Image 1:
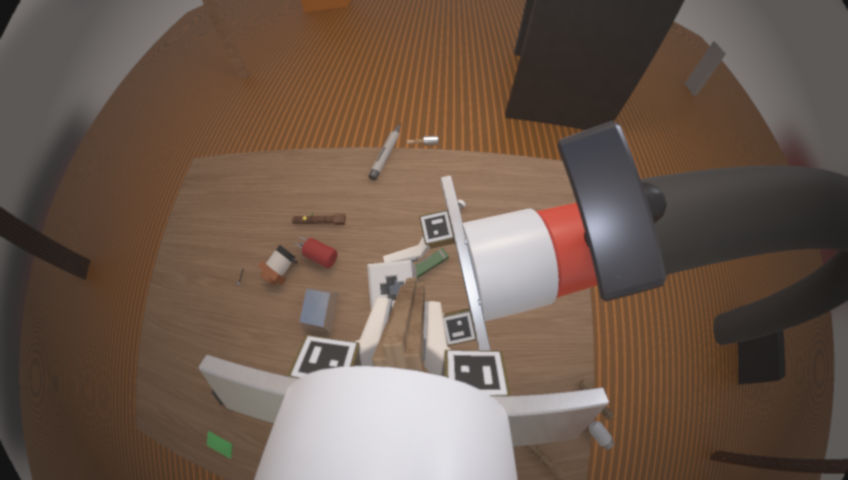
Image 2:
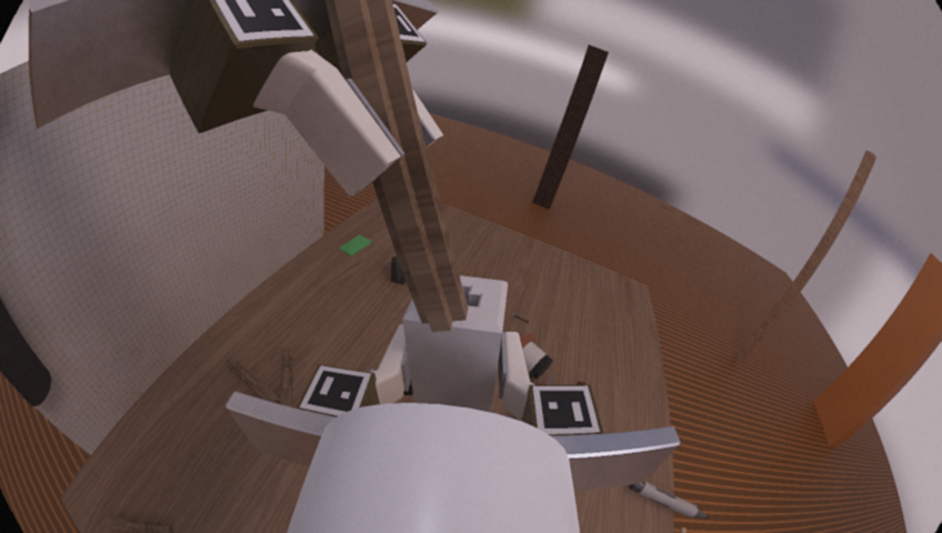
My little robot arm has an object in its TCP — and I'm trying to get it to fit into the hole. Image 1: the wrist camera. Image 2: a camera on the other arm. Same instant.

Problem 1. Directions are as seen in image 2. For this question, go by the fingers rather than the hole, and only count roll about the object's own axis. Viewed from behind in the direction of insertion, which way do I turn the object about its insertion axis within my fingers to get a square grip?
Clockwise
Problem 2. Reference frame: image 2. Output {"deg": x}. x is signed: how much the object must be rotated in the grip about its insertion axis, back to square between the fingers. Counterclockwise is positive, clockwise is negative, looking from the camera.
{"deg": -13}
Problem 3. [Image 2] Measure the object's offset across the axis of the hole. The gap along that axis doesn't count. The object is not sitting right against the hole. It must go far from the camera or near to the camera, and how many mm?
Far from the camera, by 11 mm.
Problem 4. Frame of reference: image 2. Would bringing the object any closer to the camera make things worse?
Yes
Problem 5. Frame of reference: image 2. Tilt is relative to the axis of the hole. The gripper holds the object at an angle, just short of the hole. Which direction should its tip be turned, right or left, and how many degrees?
Left, 14 degrees
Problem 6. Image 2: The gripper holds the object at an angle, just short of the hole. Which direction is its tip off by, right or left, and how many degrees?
Right, 14 degrees
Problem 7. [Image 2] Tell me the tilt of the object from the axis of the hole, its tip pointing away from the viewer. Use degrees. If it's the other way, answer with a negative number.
-3
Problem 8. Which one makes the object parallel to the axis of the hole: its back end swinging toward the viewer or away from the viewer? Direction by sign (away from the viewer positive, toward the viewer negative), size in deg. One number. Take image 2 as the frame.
-3
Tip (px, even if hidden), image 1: [413, 288]
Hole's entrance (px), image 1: [392, 288]
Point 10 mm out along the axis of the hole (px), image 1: [389, 288]
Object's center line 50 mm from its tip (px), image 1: [406, 322]
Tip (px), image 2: [445, 317]
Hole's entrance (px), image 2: [457, 296]
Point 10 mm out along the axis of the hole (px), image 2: [457, 267]
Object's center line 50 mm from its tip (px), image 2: [386, 117]
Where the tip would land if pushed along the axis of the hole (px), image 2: [445, 321]
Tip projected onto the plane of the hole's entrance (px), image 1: [413, 288]
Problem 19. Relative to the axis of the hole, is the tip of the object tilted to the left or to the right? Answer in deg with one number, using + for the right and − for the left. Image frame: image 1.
-1
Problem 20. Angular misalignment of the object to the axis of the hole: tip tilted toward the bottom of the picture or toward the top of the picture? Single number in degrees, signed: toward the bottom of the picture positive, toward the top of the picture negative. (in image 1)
-14
